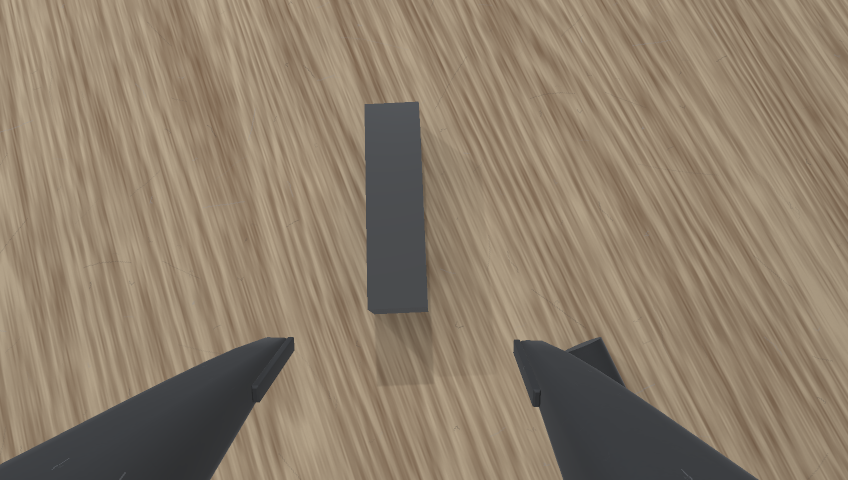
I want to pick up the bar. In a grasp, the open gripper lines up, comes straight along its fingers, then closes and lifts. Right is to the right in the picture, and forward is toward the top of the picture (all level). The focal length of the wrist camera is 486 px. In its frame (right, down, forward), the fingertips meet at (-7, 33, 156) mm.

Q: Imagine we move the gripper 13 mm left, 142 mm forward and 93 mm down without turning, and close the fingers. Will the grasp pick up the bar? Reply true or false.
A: false
